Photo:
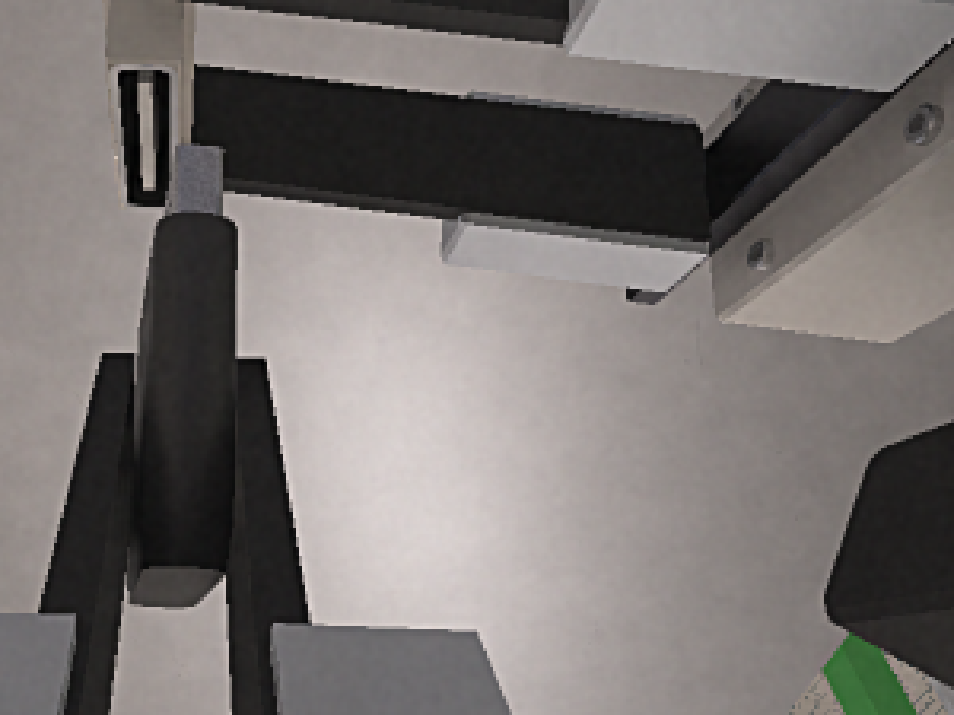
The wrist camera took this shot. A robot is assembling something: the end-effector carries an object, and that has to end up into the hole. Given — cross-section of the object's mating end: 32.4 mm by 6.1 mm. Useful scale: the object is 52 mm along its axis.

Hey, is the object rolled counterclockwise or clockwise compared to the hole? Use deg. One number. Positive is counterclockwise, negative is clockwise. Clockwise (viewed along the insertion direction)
-5

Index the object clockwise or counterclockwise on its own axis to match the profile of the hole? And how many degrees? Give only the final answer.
5 degrees counterclockwise

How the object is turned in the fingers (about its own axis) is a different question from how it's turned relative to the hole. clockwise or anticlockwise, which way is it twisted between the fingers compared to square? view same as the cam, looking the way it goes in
clockwise
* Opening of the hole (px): (146, 145)
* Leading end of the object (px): (185, 211)
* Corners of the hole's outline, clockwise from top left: (116, 68), (169, 70), (170, 206), (128, 205)
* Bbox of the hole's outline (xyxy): [116, 68, 170, 206]

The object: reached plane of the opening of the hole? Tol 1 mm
No
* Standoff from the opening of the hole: 10 mm
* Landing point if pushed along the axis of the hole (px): (188, 149)
